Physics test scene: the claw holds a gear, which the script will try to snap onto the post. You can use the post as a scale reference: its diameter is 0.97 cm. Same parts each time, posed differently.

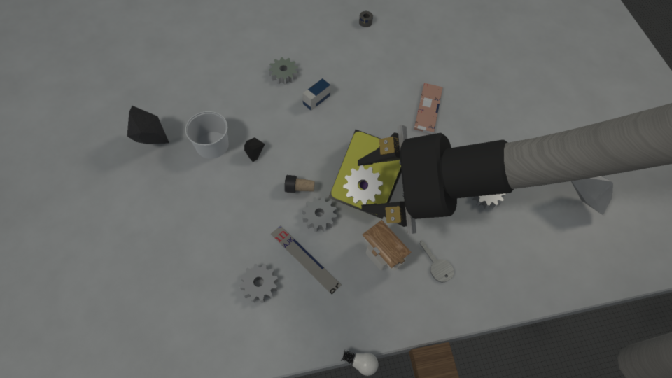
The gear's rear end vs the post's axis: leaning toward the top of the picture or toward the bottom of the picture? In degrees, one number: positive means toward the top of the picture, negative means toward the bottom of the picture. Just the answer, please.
+1
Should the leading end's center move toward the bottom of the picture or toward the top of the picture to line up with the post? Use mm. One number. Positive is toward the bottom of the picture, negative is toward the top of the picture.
-1.5
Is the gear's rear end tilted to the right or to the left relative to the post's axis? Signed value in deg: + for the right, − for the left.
+1
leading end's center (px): (363, 185)
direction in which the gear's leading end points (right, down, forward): [0.12, 0.09, 0.99]
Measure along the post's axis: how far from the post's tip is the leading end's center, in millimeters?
Can't tell exactly when looking along the axis: roughly 0 to 36 mm. A side view would settle it.

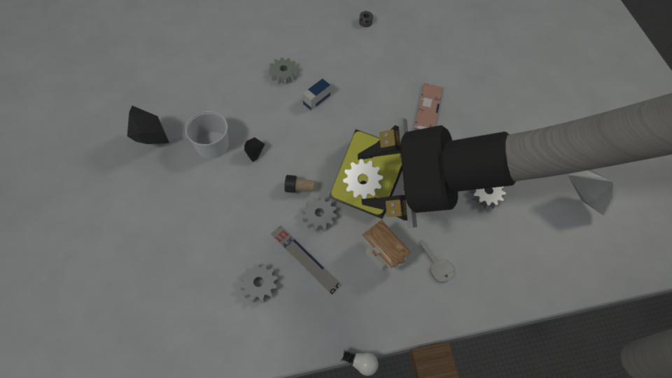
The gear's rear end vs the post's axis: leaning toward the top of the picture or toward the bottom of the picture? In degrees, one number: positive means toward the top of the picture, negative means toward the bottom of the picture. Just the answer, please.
-4
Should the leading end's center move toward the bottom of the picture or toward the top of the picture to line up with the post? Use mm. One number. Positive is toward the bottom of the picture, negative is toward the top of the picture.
+5.7
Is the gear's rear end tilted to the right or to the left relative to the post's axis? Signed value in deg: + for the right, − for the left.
0
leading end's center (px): (363, 179)
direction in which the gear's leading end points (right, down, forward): [0.13, 0.00, 0.99]
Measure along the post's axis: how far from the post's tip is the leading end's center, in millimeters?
Can't tell exactly when looking along the axis: roughly 0 to 42 mm. A side view would settle it.

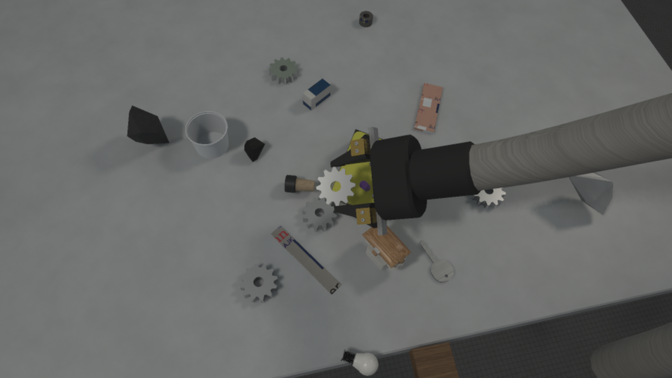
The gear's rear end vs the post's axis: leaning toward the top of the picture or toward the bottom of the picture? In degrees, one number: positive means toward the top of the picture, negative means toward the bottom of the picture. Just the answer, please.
-2
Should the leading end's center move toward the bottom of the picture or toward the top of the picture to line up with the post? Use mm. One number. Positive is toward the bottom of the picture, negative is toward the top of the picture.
-2.6
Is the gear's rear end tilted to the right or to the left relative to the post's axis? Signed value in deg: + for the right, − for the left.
+4
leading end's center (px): (336, 186)
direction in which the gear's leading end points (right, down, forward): [0.05, 0.04, 1.00]
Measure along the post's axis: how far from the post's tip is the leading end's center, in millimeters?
Can't tell exactly when looking along the axis: roughly 0 to 37 mm. A side view would settle it.

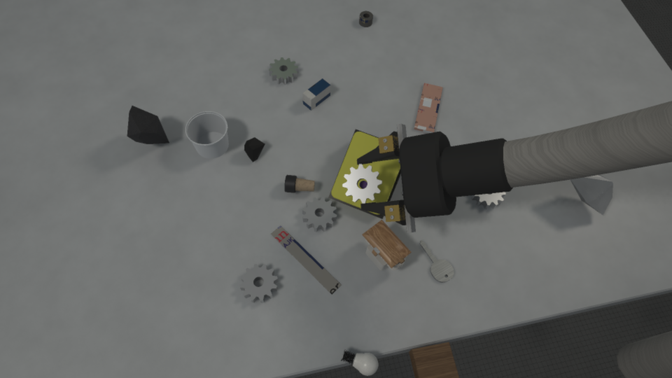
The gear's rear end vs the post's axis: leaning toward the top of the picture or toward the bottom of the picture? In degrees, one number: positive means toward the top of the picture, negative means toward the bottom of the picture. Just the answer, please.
0
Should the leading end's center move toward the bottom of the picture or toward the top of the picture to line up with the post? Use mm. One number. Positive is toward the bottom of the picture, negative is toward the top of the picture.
0.0
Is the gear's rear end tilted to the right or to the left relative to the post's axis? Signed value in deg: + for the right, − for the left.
0
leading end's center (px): (362, 184)
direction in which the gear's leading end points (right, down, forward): [0.13, 0.07, 0.99]
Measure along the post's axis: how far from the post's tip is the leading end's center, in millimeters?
Can't tell exactly when looking along the axis: roughly 0 to 36 mm. A side view would settle it.

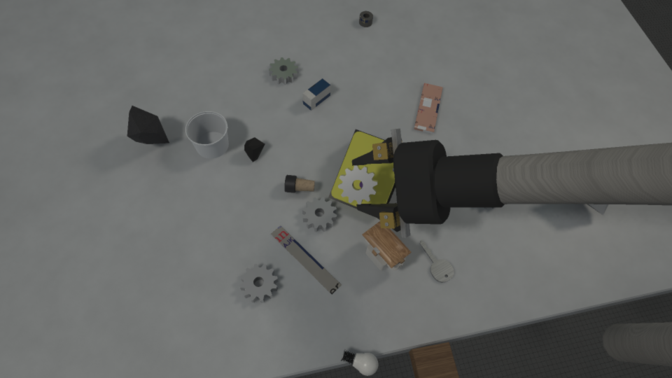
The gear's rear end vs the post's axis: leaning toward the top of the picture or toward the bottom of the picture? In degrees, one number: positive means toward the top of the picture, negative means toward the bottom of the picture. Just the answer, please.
-11
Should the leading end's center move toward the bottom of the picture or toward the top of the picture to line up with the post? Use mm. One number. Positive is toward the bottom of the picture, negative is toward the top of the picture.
+0.8
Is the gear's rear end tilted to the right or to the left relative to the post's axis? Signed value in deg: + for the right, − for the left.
-1
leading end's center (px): (358, 183)
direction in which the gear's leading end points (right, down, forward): [0.15, -0.13, 0.98]
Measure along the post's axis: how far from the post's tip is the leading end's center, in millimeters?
Can't tell exactly when looking along the axis: roughly 0 to 37 mm. A side view would settle it.

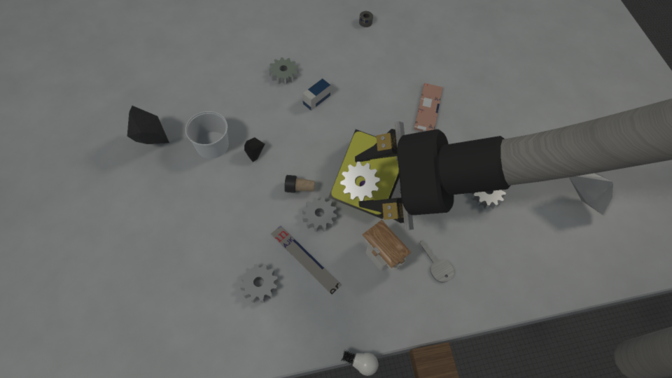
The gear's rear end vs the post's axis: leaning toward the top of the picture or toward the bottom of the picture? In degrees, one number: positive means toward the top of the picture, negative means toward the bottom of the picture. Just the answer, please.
+1
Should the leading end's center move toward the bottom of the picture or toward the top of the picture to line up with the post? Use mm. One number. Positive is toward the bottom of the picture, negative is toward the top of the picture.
+2.7
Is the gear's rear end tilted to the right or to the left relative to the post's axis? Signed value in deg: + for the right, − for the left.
0
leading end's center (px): (361, 182)
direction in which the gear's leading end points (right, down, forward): [0.13, 0.09, 0.99]
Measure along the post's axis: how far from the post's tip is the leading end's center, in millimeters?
Can't tell exactly when looking along the axis: roughly 0 to 37 mm. A side view would settle it.

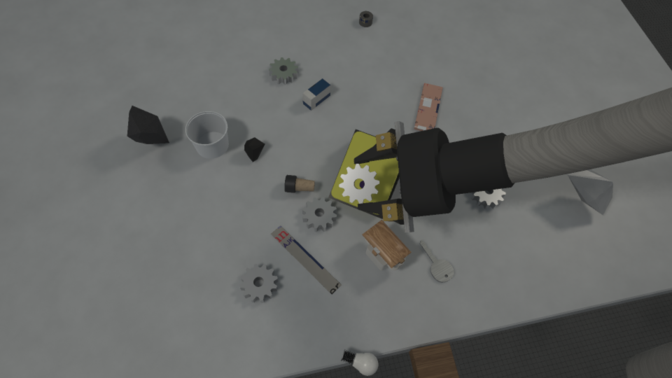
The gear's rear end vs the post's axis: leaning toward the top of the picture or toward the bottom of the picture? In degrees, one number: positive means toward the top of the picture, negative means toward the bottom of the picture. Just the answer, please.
-5
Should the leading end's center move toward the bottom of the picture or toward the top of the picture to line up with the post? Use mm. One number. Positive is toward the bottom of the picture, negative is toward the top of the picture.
-0.2
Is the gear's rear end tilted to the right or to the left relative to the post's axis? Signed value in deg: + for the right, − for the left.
0
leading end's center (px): (360, 183)
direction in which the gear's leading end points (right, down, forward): [0.12, -0.02, 0.99]
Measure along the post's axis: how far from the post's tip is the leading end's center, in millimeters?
Can't tell exactly when looking along the axis: roughly 0 to 50 mm. A side view would settle it.

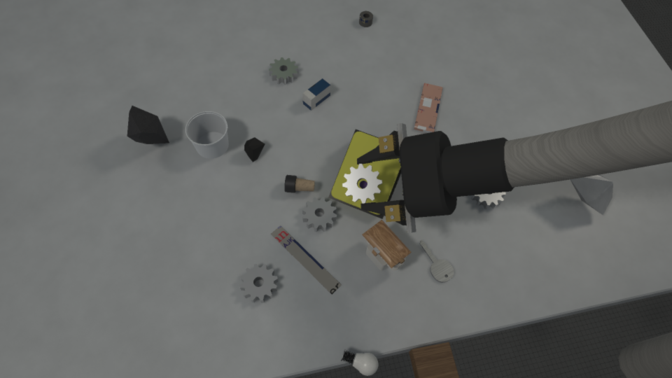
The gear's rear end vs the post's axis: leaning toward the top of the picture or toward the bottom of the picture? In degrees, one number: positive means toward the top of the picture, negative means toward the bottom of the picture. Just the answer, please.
0
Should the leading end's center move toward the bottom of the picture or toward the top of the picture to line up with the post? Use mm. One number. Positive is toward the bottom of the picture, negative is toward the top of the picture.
0.0
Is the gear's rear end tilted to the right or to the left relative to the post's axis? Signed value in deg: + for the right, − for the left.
0
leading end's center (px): (363, 184)
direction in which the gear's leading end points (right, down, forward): [0.13, 0.07, 0.99]
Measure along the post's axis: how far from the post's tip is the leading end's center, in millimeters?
Can't tell exactly when looking along the axis: roughly 0 to 40 mm. A side view would settle it.
